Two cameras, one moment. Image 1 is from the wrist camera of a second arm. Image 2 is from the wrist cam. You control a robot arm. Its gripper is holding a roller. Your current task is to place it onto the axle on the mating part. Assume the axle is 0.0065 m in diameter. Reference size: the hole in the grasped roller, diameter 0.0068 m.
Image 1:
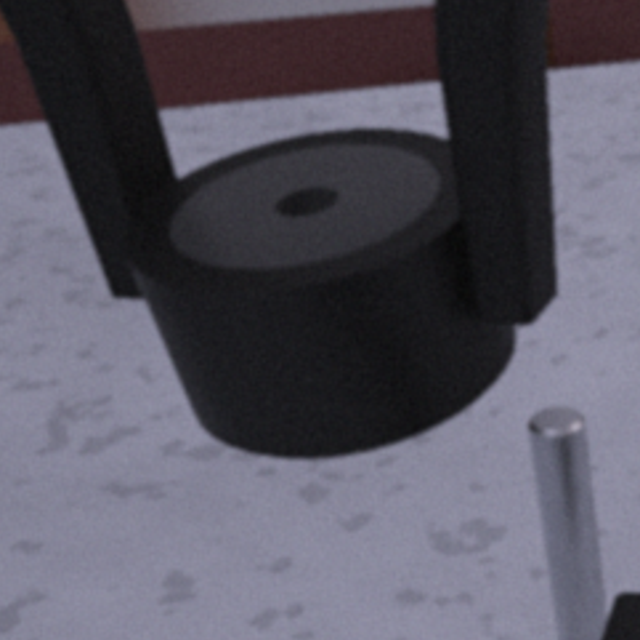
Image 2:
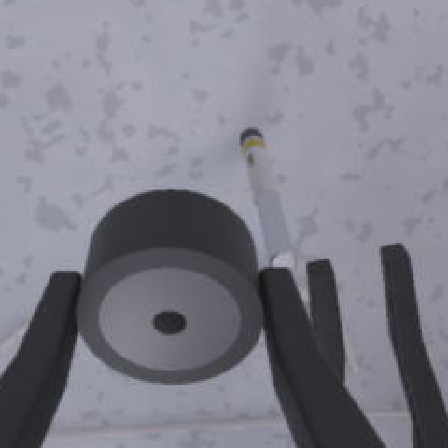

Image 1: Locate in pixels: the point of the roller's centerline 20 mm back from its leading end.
(309, 210)
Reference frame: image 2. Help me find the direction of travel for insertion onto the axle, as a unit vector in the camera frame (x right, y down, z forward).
[0.00, -0.44, 0.90]
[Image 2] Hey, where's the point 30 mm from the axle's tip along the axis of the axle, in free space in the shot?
(303, 343)
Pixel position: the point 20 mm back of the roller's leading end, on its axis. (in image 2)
(169, 319)
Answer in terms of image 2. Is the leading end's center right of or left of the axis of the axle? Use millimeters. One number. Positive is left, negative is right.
25.0
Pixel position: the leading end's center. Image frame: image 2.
(172, 258)
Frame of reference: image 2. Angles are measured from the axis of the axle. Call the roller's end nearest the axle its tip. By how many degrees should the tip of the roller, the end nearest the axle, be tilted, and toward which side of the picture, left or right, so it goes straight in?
2° to the left
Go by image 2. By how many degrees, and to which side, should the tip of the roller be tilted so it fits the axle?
2° to the left
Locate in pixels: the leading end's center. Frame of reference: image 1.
(358, 364)
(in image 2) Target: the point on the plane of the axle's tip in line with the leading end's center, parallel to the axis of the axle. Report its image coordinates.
(172, 251)
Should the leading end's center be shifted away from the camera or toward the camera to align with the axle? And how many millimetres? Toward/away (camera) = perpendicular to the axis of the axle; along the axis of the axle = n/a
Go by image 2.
Away, 6.6 mm
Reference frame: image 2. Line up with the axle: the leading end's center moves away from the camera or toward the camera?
Away
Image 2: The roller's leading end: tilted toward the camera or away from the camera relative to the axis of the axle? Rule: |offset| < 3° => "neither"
Toward
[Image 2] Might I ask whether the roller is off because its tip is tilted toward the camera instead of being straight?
Yes
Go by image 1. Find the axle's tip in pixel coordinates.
(555, 417)
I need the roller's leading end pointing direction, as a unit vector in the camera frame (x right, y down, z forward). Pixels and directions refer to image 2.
[0.01, -0.55, 0.83]
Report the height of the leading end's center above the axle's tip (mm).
2.7 mm
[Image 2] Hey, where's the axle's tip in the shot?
(283, 263)
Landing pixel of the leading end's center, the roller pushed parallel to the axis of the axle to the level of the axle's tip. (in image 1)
(363, 385)
